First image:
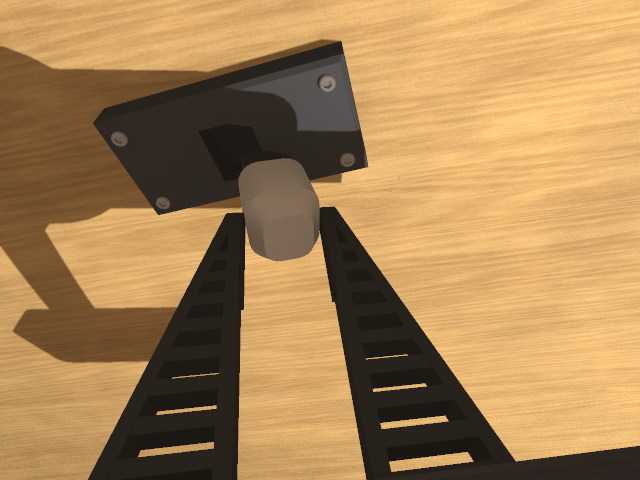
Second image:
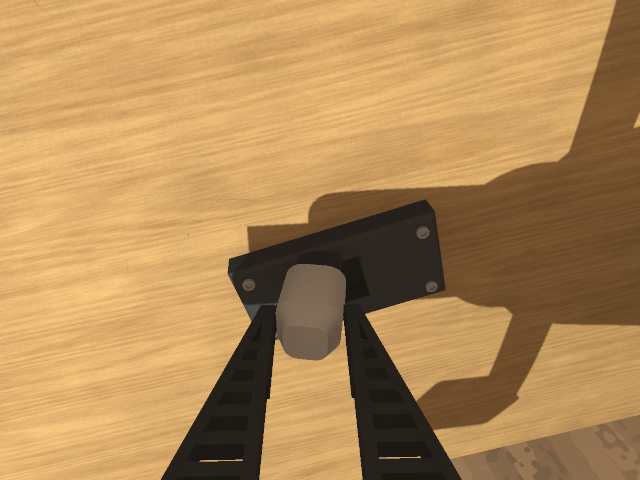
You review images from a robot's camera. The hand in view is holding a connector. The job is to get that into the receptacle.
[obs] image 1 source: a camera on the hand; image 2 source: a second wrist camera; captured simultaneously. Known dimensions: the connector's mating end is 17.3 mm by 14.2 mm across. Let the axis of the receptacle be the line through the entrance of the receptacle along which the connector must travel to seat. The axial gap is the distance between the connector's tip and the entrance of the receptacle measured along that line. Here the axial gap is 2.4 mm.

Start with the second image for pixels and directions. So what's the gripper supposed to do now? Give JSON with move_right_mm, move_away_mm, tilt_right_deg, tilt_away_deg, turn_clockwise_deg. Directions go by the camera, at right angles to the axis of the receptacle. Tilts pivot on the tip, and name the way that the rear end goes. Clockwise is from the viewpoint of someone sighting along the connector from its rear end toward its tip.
{"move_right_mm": 7.2, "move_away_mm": 8.9, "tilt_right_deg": 15, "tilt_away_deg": -2, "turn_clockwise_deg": -16}
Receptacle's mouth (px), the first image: (235, 151)
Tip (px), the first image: (267, 177)
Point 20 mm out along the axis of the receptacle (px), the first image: (225, 194)
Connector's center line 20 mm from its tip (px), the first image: (281, 214)
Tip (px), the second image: (319, 271)
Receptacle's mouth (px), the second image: (344, 282)
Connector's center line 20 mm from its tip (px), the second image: (310, 315)
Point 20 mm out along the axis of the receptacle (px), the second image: (355, 321)
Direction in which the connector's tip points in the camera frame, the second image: [0.13, -0.59, 0.80]
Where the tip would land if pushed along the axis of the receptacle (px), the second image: (318, 267)
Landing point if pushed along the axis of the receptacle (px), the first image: (268, 172)
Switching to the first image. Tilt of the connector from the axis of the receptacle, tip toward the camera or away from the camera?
Away
